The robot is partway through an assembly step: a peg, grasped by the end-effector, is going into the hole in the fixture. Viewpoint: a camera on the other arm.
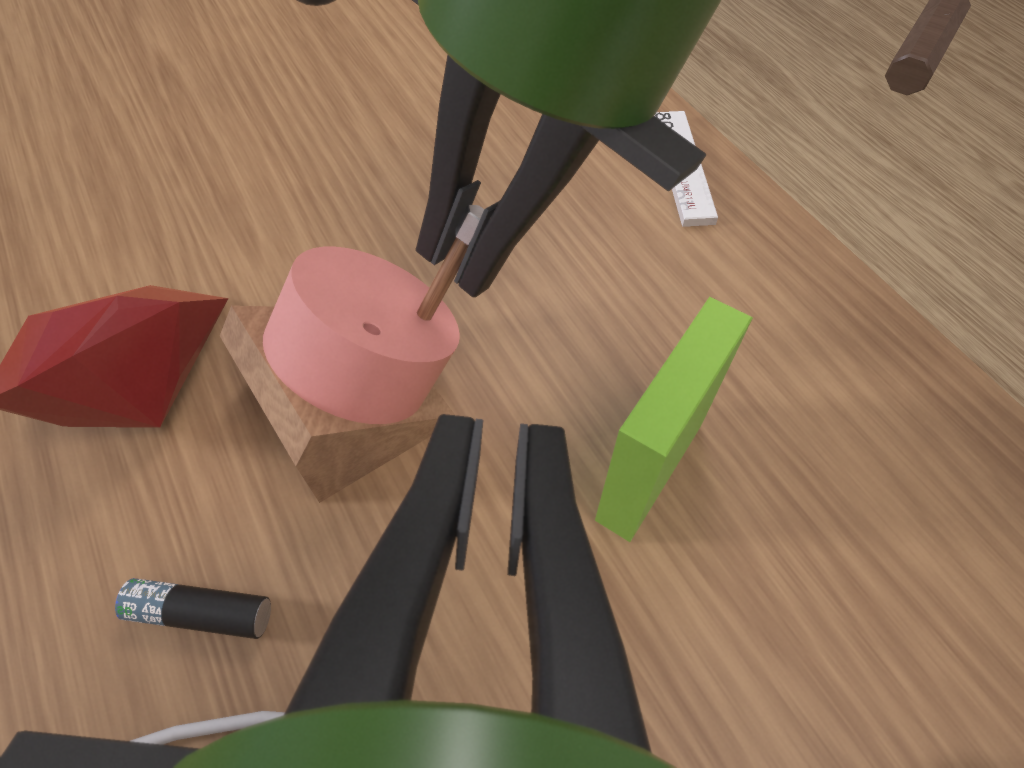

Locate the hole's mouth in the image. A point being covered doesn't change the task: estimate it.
(372, 328)
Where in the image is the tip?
(424, 314)
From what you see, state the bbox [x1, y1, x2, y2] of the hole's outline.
[363, 322, 380, 334]
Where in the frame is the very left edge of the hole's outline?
(364, 323)
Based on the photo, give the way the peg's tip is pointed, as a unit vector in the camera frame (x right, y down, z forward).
[-0.47, 0.66, 0.59]
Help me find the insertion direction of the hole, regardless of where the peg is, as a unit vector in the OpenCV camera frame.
[-0.50, 0.71, 0.49]
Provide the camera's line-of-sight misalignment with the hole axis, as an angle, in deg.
58 degrees
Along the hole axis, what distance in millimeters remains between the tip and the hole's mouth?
1.6 mm
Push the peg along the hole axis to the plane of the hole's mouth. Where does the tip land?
(422, 318)
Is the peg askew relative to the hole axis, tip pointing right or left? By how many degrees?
Right, 1 degree
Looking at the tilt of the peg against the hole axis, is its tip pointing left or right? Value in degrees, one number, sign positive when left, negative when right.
-1
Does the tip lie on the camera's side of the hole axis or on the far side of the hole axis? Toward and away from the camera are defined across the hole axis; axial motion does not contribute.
Far side
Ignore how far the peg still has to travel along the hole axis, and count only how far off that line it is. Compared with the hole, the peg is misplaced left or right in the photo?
Right
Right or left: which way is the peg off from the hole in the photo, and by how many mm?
Right, 14.2 mm
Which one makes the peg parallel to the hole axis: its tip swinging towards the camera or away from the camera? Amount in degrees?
Towards, 7 degrees
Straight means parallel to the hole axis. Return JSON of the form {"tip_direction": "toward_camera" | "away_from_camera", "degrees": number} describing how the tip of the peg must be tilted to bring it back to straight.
{"tip_direction": "toward_camera", "degrees": 7}
